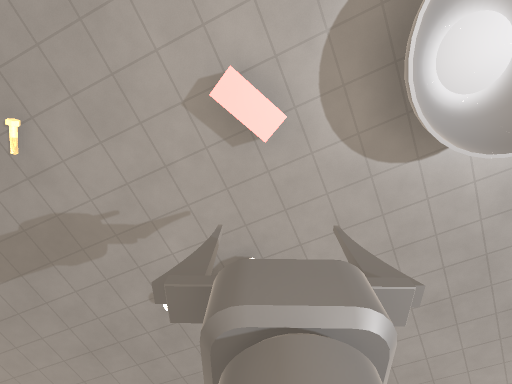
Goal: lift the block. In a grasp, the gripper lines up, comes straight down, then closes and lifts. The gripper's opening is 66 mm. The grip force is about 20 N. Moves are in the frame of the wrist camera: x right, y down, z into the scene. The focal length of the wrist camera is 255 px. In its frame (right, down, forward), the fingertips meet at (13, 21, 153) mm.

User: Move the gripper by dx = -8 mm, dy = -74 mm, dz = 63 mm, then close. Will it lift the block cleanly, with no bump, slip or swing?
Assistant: No.

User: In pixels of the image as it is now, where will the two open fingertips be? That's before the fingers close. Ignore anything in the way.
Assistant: (223, 130) and (301, 130)

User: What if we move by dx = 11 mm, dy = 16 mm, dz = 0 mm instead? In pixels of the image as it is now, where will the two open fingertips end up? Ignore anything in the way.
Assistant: (241, 253) and (351, 255)

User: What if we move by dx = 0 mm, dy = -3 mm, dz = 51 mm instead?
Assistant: (231, 215) and (313, 215)
